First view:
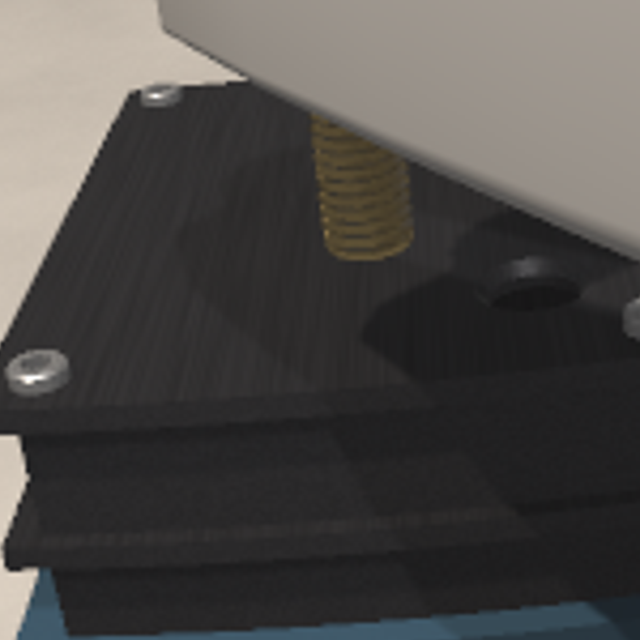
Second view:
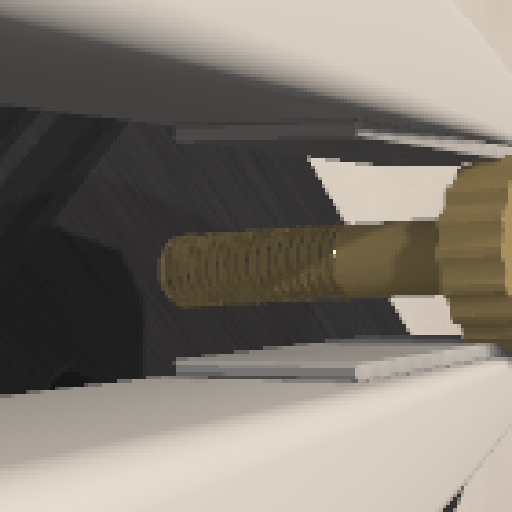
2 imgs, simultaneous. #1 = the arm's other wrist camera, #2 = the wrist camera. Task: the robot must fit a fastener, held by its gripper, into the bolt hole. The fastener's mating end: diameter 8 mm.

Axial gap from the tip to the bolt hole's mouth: 8.7 mm
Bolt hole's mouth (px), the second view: (83, 410)
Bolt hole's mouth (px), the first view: (534, 283)
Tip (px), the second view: (182, 270)

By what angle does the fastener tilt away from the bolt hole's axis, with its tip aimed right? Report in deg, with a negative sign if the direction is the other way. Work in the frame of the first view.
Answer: -1
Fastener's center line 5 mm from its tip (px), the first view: (363, 190)
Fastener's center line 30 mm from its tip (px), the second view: (420, 257)
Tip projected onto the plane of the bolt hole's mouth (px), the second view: (117, 272)
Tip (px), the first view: (369, 242)

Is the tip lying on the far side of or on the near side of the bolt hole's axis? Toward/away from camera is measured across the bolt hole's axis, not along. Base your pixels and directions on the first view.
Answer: Near side

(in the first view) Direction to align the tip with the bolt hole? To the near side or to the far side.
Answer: Far side
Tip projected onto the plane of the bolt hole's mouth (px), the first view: (380, 330)
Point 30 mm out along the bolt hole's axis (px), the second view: (324, 412)
